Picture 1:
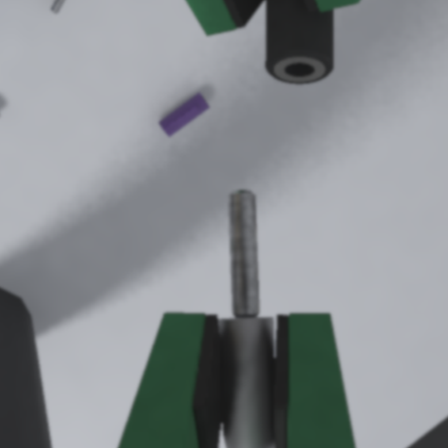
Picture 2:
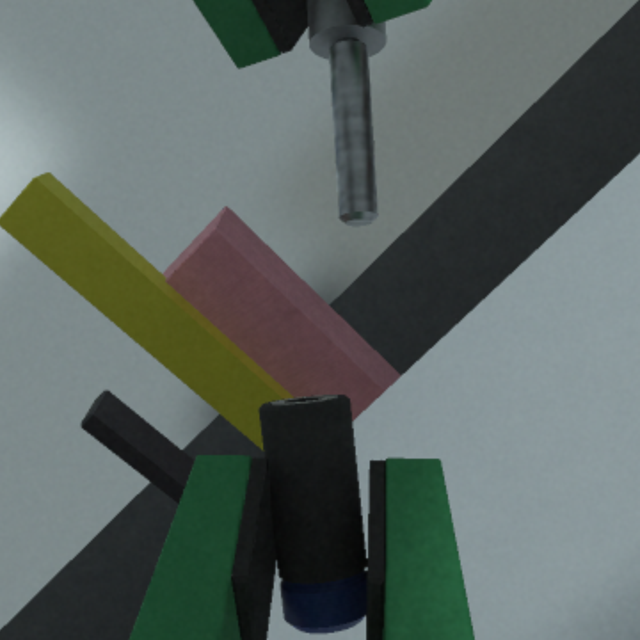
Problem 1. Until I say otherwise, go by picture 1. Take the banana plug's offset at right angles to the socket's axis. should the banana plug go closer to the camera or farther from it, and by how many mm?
closer to the camera, 1.9 mm
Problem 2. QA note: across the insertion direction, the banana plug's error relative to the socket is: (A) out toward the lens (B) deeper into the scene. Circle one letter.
B
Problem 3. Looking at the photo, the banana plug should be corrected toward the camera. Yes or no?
Yes
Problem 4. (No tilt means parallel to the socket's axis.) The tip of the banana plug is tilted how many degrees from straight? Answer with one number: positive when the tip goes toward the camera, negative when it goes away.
+7°
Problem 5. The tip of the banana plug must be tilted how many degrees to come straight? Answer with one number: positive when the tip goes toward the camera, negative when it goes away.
-7°
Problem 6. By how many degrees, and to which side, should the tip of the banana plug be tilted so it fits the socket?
2° to the right
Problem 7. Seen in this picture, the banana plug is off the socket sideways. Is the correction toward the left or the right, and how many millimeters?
Toward the right, 8.1 mm
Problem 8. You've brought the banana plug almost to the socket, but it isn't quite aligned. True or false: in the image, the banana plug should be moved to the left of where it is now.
False
